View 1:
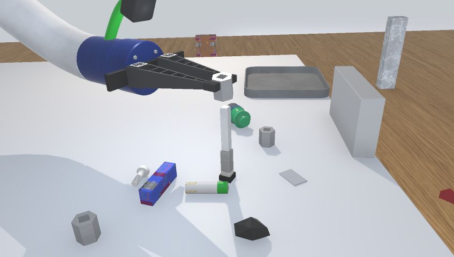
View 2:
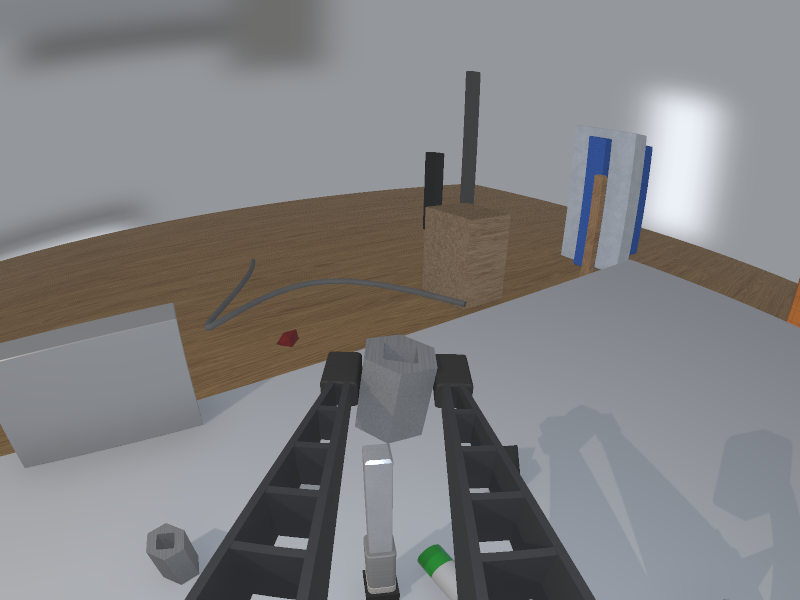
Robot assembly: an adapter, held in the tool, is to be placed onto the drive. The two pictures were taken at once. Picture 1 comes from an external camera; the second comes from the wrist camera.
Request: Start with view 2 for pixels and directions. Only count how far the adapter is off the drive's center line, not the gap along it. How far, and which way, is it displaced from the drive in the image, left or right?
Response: 4 mm right
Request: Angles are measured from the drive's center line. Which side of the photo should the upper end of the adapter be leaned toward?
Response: The left.
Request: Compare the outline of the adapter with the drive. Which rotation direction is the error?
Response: Clockwise
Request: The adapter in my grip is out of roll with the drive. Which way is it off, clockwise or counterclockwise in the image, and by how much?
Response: Clockwise, by 9.1°.
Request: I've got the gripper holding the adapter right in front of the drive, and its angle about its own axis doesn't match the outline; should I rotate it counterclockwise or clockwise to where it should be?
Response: Rotate it 9.1° counterclockwise.
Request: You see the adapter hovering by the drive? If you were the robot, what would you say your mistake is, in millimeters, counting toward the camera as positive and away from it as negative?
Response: -1 mm
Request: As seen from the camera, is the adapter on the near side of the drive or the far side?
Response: far
